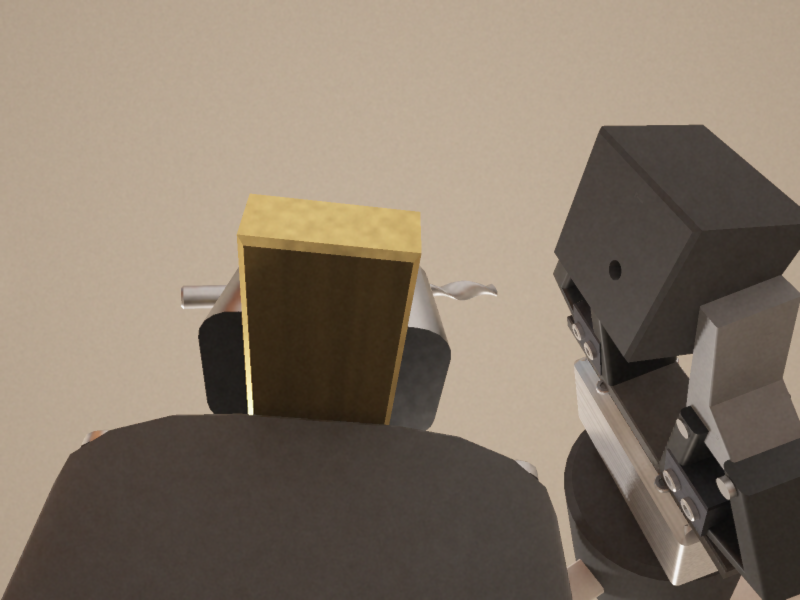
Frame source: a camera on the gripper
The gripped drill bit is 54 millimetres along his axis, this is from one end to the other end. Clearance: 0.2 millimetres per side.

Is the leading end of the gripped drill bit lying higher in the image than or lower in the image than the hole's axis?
lower
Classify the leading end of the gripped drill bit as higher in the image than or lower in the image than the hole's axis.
lower
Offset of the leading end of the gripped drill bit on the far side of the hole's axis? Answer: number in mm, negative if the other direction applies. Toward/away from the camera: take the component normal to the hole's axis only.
0.2
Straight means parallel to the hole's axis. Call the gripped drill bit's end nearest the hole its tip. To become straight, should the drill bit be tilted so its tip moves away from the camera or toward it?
It should be tilted so its tip moves toward the camera.
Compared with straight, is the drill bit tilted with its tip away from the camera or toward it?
It's tilted with its tip away from the camera.
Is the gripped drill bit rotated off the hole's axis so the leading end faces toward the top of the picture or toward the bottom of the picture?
down
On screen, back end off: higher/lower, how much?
Higher, 3.4°
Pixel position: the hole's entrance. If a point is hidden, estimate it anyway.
[615, 270]
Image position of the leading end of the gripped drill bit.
[493, 289]
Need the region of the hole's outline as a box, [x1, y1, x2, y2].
[608, 259, 621, 280]
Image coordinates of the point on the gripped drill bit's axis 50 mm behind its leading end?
[210, 296]
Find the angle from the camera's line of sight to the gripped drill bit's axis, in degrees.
62.4 degrees
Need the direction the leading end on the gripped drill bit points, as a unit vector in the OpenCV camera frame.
[0.94, -0.03, 0.33]
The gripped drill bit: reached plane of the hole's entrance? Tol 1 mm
no
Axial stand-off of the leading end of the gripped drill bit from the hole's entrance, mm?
26.0 mm
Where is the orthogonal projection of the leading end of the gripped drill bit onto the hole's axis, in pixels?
[493, 280]
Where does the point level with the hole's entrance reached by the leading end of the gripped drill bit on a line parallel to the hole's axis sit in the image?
[615, 279]
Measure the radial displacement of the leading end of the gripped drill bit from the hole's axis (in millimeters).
1.7 mm
